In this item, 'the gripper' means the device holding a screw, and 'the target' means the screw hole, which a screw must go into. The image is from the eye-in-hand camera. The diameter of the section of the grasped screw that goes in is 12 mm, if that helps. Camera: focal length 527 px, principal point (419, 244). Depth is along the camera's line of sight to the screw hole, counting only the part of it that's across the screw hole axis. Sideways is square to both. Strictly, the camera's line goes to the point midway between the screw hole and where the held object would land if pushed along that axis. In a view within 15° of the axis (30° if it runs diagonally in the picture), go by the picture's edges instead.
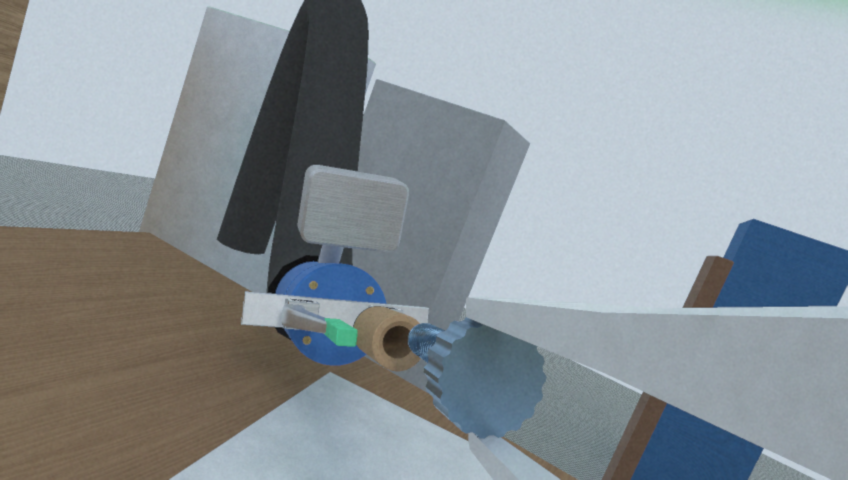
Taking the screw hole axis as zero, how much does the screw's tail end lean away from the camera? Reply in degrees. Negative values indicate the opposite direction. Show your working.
Tip at (423, 339)
50 mm back along its center line: (481, 372)
If it were straight, that would be at (488, 368)
The difference has a component of 5.2 px closer to the camera
At about 3.46 px/mm, that's 5.2 / 3.46 = 1.5 mm
Its tail end leans asin(1.5 / 50) = 2° that way, so its tip points farther from the camera
So: -2
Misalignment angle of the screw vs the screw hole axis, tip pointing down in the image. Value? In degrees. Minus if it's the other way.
-2
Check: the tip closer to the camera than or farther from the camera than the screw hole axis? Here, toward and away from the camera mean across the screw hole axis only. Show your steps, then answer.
Tip at (423, 339), screw hole at (400, 342)
Gap along the axis ≈ 17.0 mm
Pushed straight in, it lands at (408, 332)
Its miss has a component of 2.9 px farther from the camera
Scale that way ≈ 2.49 px/mm
Offset = 2.9 / 2.49 = 1.2 mm
So: Farther
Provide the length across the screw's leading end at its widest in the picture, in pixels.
33 px
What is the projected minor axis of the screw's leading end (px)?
31 px
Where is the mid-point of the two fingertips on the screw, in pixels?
(473, 370)
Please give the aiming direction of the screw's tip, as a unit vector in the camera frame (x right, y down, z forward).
[-0.29, 0.00, 0.96]
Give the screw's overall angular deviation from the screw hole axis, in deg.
3 degrees
